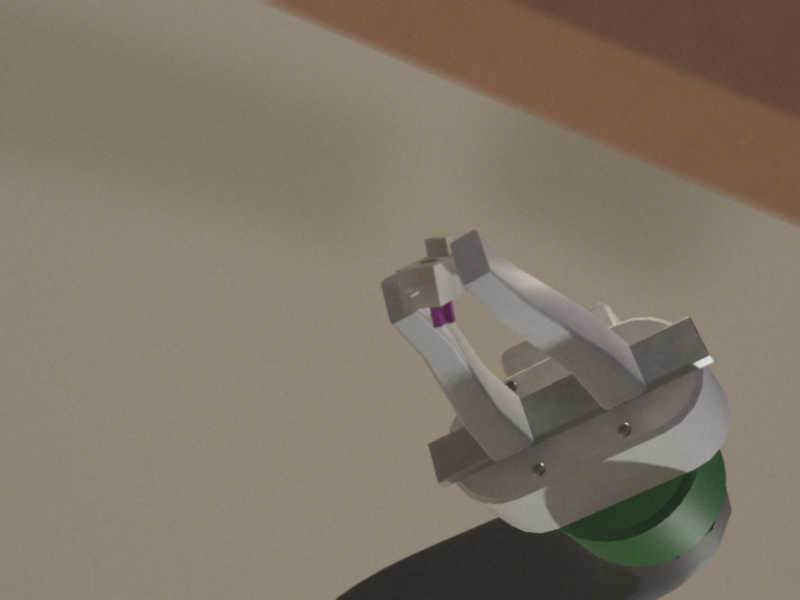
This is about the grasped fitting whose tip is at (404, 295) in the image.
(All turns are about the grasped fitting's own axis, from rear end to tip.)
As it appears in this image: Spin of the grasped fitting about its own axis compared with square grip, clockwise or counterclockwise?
Clockwise

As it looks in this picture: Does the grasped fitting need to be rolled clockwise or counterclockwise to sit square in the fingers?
Counterclockwise

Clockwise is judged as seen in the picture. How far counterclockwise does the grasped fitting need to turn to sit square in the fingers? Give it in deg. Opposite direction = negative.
20

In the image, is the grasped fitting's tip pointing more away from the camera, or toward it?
Toward

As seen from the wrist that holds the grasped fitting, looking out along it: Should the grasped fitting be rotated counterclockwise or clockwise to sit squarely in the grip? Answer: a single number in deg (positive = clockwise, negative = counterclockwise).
20
